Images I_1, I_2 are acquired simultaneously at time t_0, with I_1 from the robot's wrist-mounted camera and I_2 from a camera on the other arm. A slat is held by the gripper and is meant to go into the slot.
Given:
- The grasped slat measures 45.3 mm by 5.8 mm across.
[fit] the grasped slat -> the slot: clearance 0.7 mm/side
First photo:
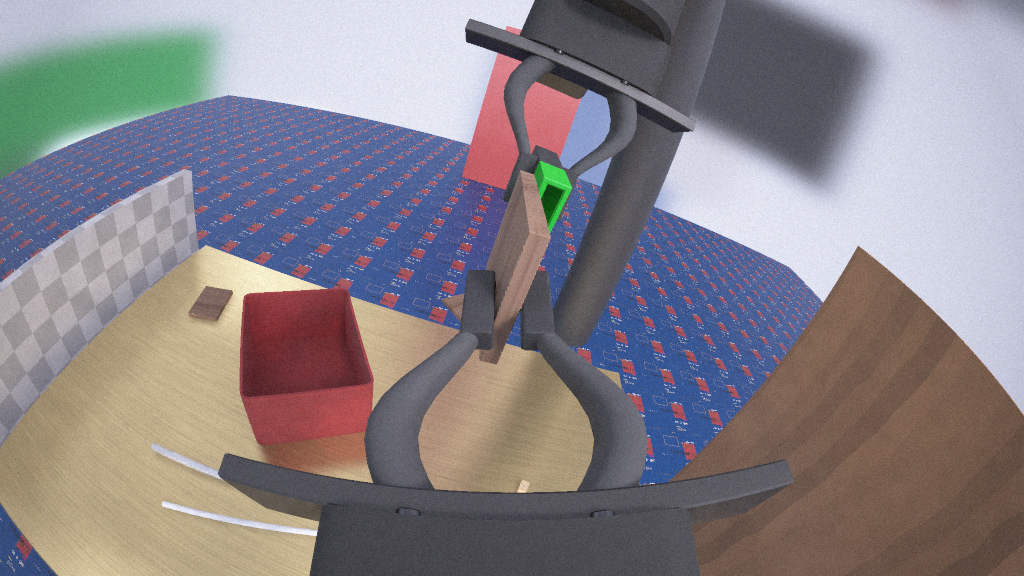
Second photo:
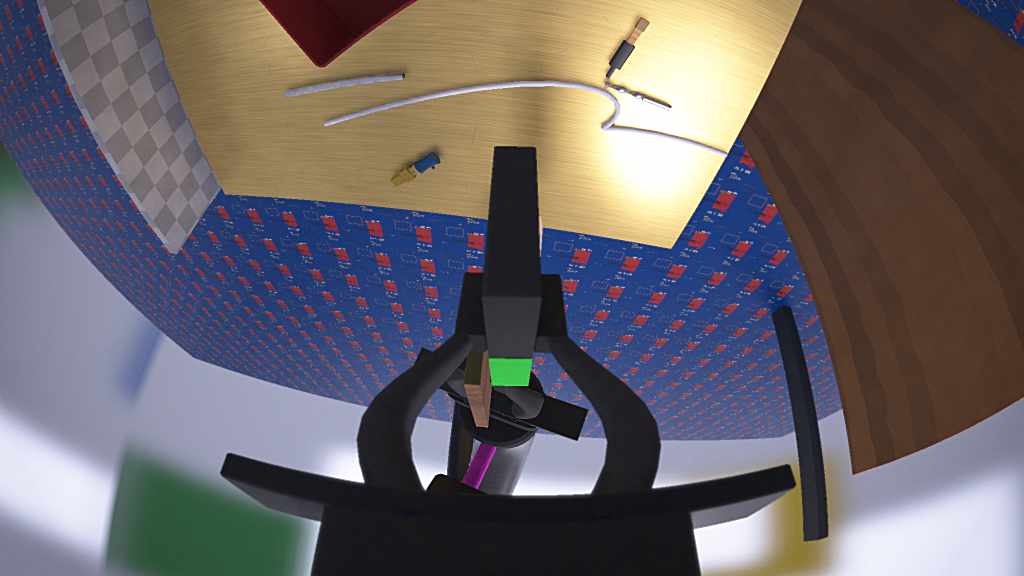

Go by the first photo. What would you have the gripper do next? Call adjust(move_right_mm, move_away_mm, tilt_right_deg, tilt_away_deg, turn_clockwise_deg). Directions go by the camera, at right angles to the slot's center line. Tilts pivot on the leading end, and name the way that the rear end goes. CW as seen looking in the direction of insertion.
adjust(9.9, 7.8, -1, 2, 3)
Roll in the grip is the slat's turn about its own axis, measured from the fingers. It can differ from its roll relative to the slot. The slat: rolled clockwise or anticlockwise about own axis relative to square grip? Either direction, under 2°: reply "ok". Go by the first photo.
Clockwise
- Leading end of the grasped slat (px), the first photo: (509, 222)
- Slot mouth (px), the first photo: (533, 235)
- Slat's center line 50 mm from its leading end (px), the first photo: (510, 285)
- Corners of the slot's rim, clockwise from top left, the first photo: (547, 185), (563, 191), (520, 281), (505, 276)
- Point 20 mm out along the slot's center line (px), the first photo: (535, 259)
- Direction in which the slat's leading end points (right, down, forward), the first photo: [-0.02, -0.52, 0.85]
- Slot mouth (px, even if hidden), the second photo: (511, 320)
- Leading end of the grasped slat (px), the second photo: (478, 328)
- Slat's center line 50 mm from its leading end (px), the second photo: (485, 377)
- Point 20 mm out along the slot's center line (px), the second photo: (510, 342)
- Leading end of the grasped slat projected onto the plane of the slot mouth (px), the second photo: (478, 326)
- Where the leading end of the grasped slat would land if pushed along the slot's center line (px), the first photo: (509, 220)
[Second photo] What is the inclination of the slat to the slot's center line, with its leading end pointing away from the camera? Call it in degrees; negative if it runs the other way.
2
